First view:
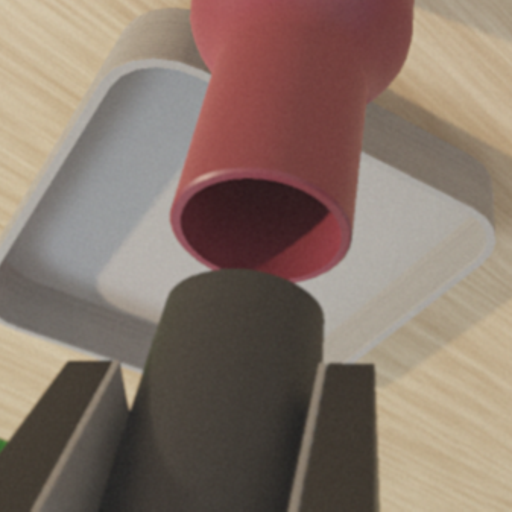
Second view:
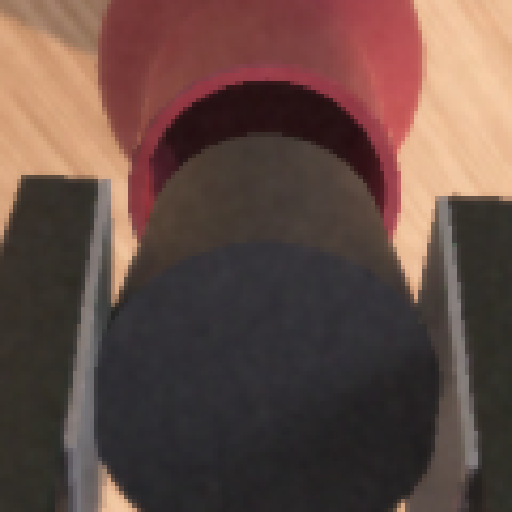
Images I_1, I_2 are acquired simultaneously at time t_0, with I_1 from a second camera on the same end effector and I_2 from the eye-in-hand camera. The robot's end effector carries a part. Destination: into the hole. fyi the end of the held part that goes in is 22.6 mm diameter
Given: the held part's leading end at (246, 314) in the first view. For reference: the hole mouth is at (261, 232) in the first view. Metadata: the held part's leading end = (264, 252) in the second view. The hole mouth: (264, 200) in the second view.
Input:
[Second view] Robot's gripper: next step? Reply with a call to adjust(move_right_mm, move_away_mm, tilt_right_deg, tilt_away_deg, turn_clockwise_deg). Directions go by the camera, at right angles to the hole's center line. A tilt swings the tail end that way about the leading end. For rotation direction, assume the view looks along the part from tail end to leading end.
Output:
adjust(0.1, 0.1, 0, 2, 0)
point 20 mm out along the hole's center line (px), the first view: (236, 354)
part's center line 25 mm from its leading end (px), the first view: (211, 506)
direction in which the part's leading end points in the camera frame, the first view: [0.01, -0.73, 0.69]
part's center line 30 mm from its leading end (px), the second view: (265, 399)
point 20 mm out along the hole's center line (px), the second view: (266, 279)
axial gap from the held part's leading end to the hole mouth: 13.9 mm
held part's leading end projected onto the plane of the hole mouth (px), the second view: (263, 199)
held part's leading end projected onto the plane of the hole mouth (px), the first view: (262, 232)
